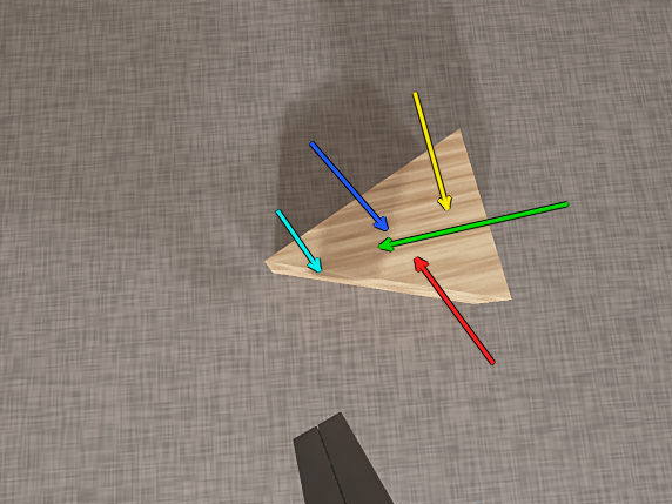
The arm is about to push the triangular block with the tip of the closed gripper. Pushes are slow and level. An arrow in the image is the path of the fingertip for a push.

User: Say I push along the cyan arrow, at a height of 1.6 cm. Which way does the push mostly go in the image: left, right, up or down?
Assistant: down

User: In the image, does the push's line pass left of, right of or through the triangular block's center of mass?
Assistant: Left of it

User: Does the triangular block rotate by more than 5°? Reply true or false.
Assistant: true
